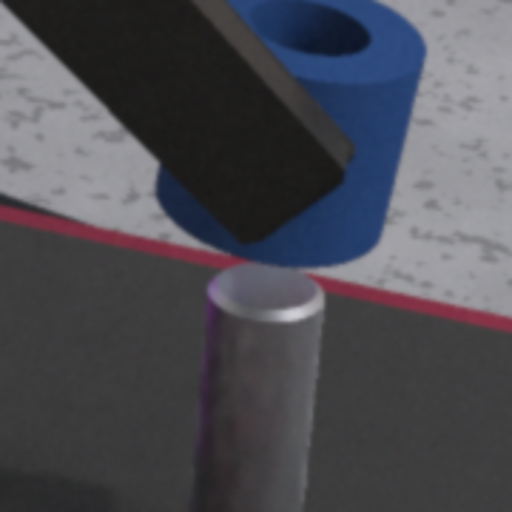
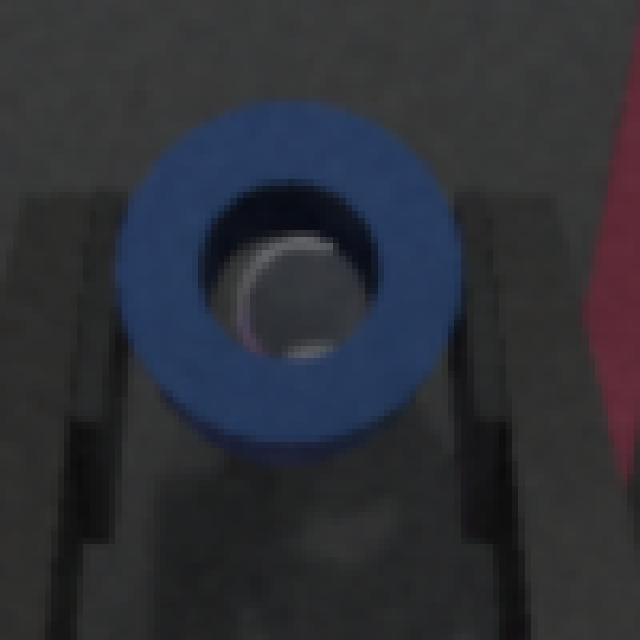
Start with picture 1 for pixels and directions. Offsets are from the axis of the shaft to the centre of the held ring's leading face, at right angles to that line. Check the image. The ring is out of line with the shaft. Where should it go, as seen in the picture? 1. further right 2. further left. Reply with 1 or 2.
1
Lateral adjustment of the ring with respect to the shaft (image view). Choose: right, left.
Right
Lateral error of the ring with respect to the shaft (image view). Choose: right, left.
Left
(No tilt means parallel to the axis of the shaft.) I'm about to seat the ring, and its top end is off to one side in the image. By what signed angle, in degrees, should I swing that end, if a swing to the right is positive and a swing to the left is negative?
-6.6°
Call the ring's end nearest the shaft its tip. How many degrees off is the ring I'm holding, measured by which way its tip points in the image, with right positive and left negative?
-6.6°
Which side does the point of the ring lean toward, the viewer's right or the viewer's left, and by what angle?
The viewer's left, 6.6°
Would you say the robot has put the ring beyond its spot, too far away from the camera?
Yes
